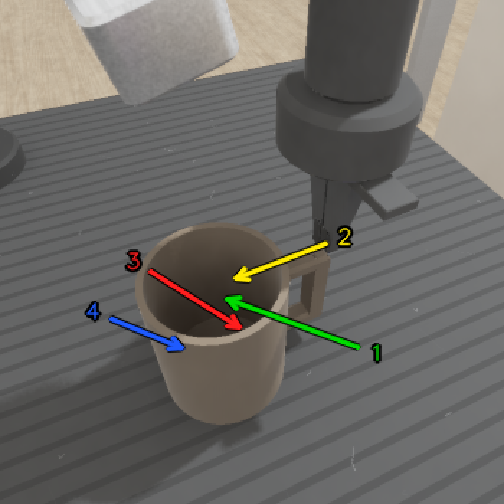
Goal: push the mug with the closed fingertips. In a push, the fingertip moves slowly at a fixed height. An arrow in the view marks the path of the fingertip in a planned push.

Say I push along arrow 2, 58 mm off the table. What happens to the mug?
It slides, and turns counterclockwise by about 5° (seen from above).
